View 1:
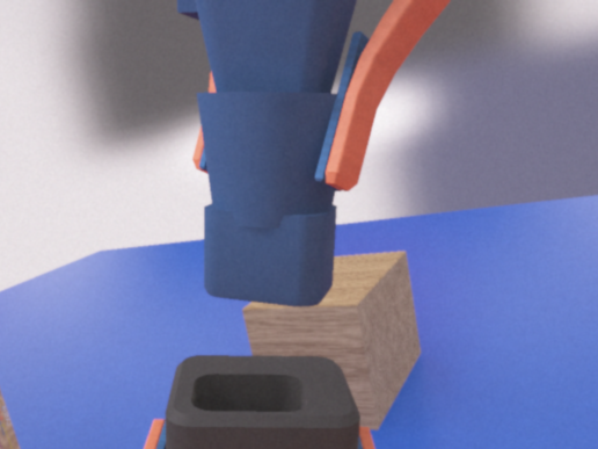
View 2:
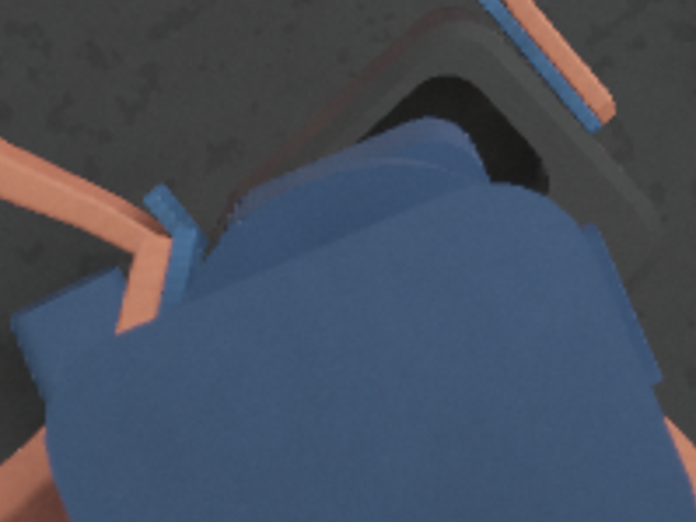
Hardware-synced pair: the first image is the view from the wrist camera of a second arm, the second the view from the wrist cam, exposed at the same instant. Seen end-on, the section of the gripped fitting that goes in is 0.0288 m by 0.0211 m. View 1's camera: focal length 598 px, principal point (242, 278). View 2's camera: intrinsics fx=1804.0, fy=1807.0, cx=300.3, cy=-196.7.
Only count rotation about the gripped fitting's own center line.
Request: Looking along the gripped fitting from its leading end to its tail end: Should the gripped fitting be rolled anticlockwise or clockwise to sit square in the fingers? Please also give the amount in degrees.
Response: anticlockwise, 24.1°
